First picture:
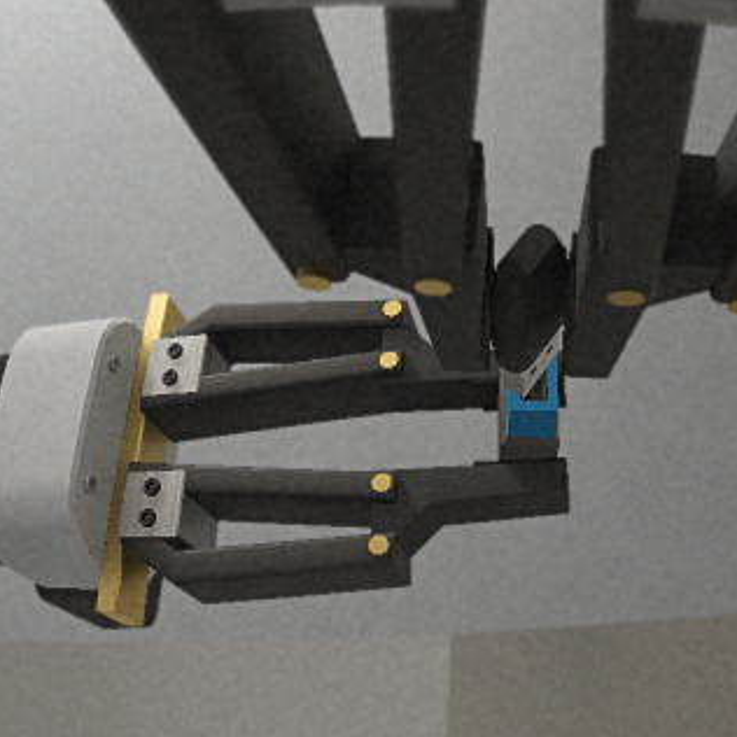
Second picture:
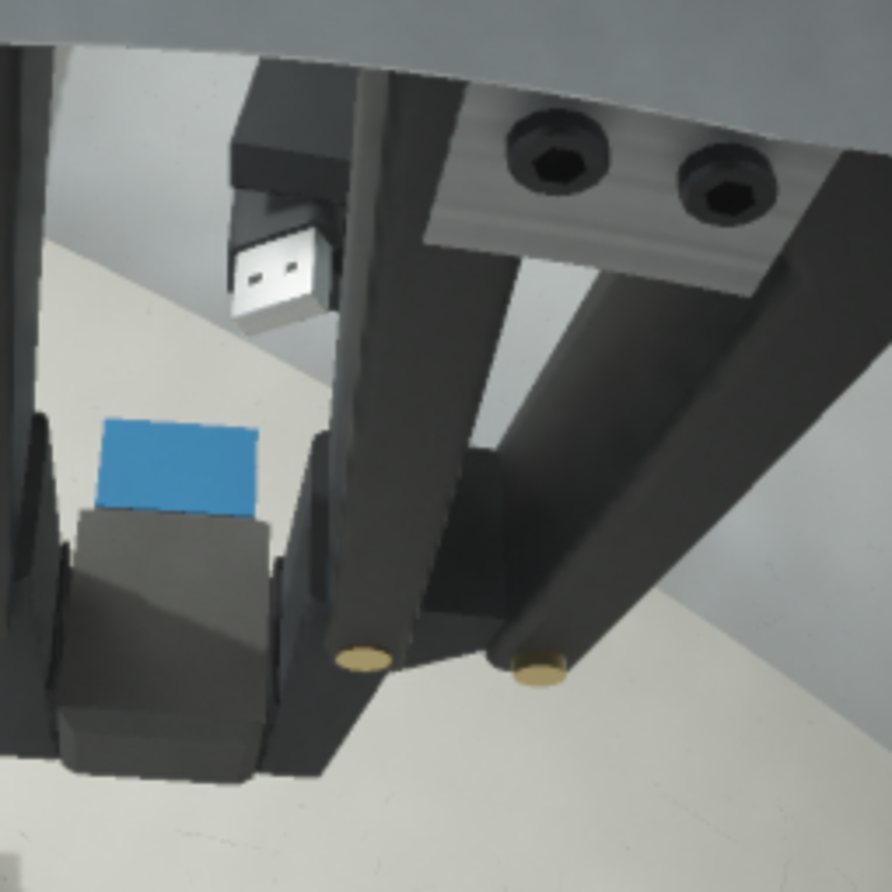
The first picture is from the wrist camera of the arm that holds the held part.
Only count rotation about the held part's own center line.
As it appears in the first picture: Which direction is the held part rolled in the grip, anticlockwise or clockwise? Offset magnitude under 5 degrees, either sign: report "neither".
Clockwise
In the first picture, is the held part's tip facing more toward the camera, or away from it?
Away
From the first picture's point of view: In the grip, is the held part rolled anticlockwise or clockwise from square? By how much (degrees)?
Clockwise, 31.7 degrees
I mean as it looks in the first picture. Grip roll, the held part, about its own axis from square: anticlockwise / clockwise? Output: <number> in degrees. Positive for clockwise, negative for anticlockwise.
31.7
